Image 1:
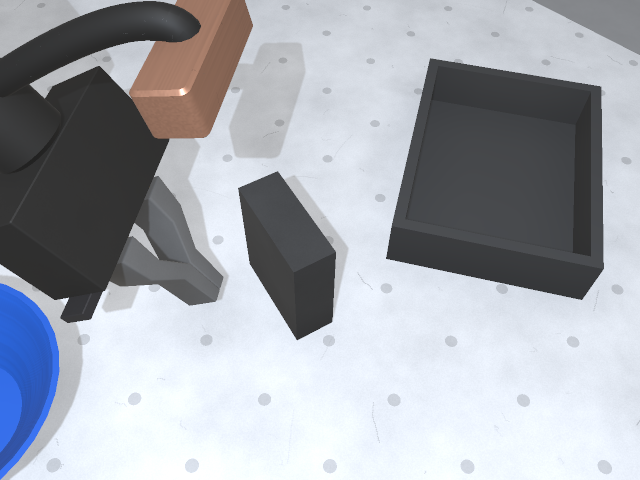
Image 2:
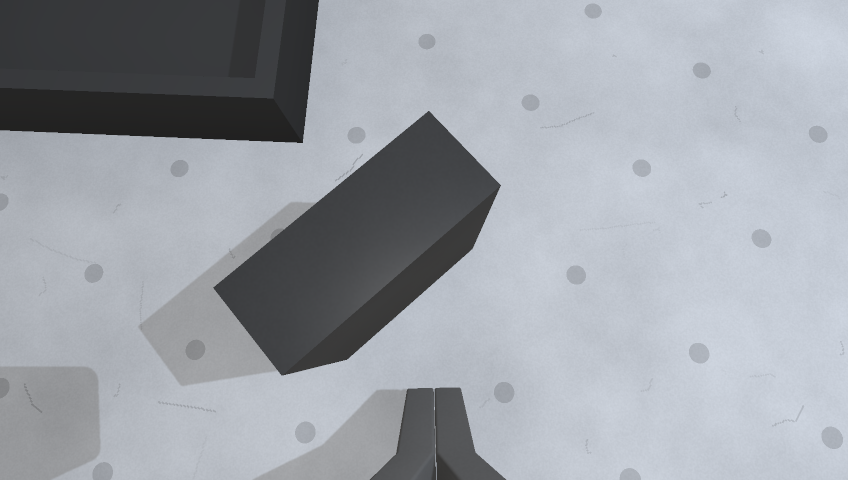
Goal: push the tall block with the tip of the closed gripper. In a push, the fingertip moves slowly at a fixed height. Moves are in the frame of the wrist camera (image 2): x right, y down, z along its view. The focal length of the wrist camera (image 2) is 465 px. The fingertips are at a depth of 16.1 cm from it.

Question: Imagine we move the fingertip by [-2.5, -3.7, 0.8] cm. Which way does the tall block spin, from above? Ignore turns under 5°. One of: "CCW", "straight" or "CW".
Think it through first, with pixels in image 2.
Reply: The push goes from [434, 415] to [364, 304].
In image 2, it goes mostly up.
The center of mass is at [378, 262]. Projected to the push's height, it's at [386, 274].
The push's line passes left of the center of mass.
Pushing up, left of the center of mass, turns it clockwise.
Answer: CW
